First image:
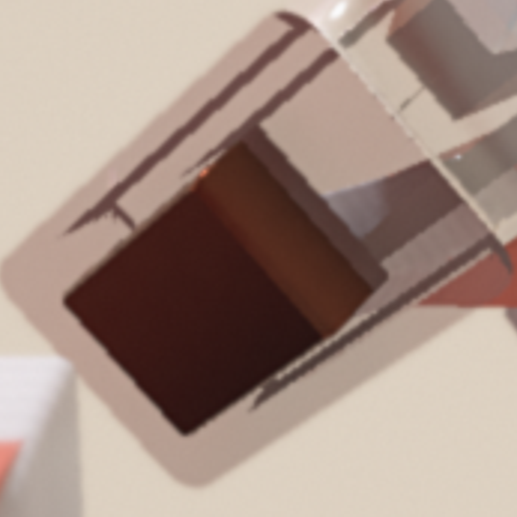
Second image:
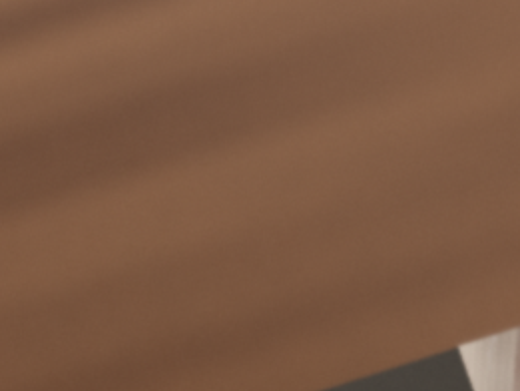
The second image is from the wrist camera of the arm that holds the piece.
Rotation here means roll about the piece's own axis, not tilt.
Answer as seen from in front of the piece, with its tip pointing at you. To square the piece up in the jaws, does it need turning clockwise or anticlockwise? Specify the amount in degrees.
Anticlockwise, 18°
